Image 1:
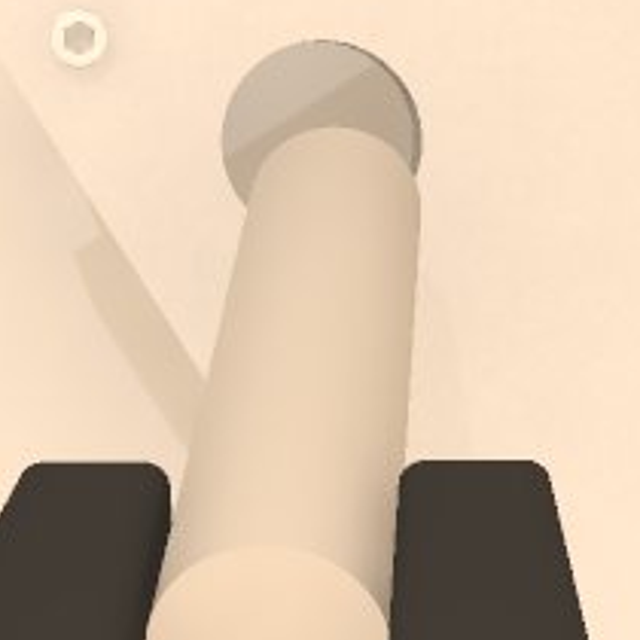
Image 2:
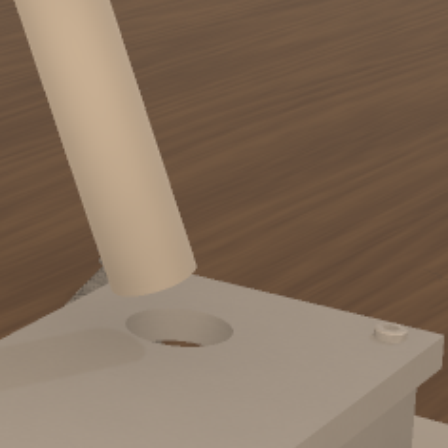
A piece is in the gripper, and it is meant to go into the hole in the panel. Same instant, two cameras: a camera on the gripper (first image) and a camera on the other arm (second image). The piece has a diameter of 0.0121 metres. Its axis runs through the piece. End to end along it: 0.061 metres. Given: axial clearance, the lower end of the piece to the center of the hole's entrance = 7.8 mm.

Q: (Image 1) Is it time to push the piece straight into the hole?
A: Not yet. Swing the piece's rear end 9 degrees right and 18 degrees up in the image, pivoting on its tip. Move the piece 4.5 mm up in the image. Then slide it straight in.
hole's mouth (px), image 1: [322, 141]
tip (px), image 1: [335, 208]
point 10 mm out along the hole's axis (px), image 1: [336, 144]
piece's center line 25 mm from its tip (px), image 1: [313, 352]
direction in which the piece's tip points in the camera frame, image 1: [0.02, -0.40, 0.92]
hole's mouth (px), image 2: [179, 327]
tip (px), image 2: [153, 277]
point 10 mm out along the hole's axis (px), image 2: [182, 258]
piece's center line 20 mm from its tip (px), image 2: [109, 143]
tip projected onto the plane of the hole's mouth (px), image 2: [150, 331]
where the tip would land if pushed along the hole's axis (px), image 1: [324, 203]
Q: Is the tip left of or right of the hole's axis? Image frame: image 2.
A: left
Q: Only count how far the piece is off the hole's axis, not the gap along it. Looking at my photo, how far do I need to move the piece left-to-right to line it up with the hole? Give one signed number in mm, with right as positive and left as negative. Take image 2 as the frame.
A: +3.8 mm
